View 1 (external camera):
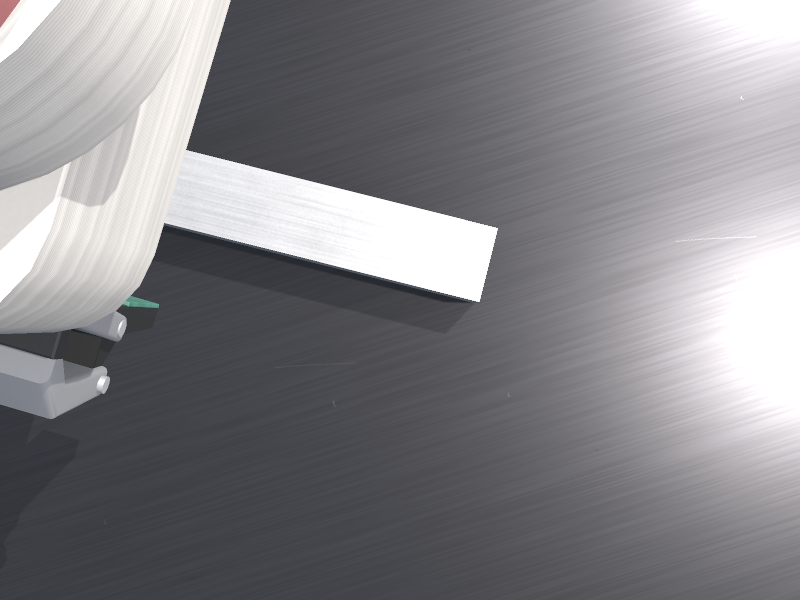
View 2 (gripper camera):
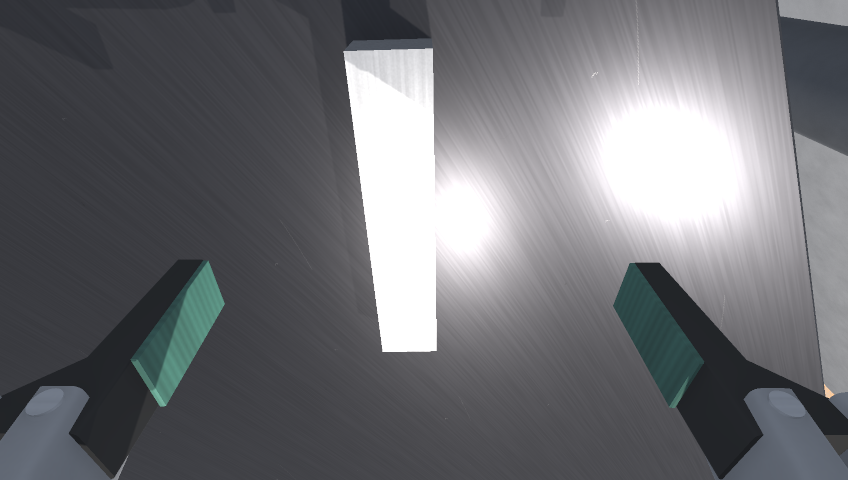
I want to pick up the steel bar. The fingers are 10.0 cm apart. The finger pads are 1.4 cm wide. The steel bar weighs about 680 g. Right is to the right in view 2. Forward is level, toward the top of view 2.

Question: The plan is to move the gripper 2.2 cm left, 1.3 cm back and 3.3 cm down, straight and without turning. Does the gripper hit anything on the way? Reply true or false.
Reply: false

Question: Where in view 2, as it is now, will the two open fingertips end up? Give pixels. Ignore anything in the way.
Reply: (203, 246) and (503, 248)

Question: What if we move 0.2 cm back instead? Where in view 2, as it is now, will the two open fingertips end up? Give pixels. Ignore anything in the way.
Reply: (219, 287) and (618, 289)

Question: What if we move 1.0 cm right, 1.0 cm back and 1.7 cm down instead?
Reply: (285, 271) and (620, 273)
